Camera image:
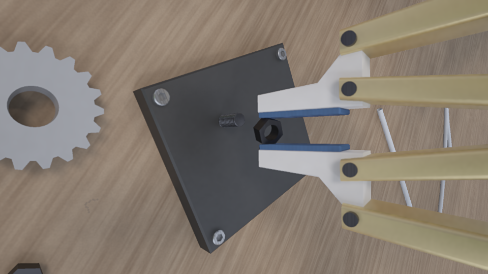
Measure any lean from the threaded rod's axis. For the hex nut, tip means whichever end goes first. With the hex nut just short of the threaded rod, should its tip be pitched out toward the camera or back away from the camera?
Out toward the camera
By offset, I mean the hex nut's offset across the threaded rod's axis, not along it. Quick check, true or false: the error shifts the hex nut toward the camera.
False
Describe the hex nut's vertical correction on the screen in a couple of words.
Move it up
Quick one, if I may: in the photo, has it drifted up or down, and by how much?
Down, 4.4 mm
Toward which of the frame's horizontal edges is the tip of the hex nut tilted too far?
Toward the top edge
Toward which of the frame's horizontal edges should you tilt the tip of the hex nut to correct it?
Toward the bottom edge
